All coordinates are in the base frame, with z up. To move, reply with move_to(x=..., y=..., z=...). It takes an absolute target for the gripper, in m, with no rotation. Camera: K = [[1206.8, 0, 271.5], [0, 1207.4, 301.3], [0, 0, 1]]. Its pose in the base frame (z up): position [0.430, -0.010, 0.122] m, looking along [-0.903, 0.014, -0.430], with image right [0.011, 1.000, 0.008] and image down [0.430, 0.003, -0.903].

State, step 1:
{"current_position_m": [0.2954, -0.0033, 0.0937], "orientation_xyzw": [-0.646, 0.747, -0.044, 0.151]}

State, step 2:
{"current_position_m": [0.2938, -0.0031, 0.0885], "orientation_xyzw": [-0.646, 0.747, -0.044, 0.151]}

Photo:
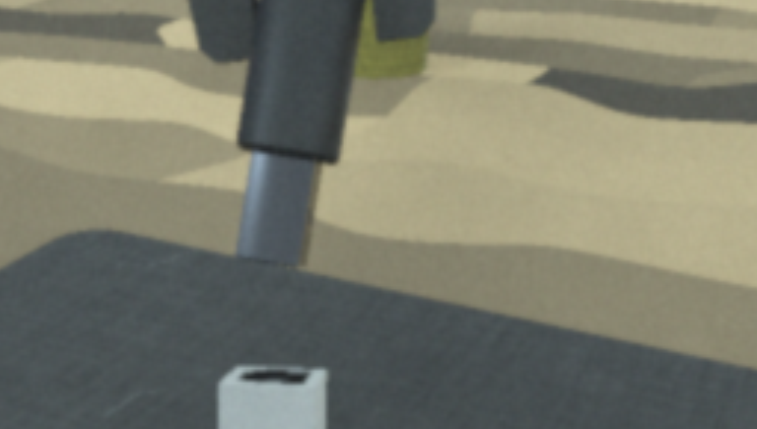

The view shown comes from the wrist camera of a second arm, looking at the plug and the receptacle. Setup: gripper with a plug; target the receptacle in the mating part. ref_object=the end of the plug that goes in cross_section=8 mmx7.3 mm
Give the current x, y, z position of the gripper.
[0.2938, -0.0031, 0.0885]
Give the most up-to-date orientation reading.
[-0.646, 0.747, -0.044, 0.151]
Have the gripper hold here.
move_to(x=0.2938, y=-0.0031, z=0.0885)
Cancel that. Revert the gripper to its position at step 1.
move_to(x=0.2954, y=-0.0033, z=0.0937)
